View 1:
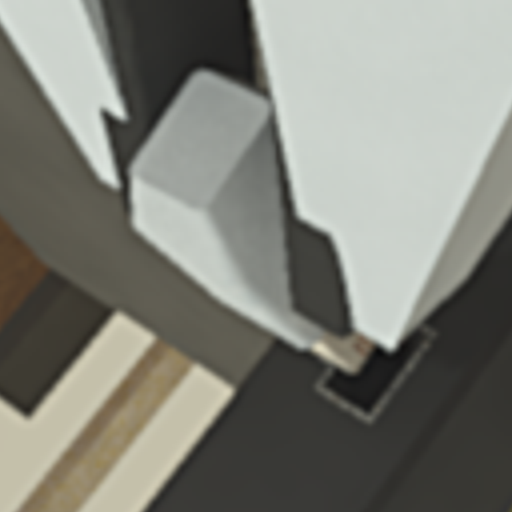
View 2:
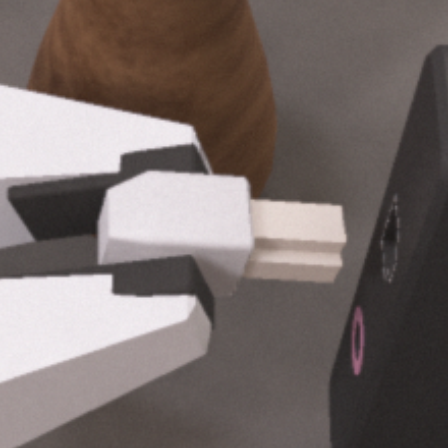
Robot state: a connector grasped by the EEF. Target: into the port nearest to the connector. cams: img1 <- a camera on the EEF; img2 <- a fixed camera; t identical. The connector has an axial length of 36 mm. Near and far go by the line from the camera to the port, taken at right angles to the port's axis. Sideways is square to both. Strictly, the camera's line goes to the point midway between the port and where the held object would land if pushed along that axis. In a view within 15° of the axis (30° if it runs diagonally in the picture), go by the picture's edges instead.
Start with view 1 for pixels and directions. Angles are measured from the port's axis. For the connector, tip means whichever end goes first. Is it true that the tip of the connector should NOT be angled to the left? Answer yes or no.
no
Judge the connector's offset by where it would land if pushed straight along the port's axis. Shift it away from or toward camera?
Toward
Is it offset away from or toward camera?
Away
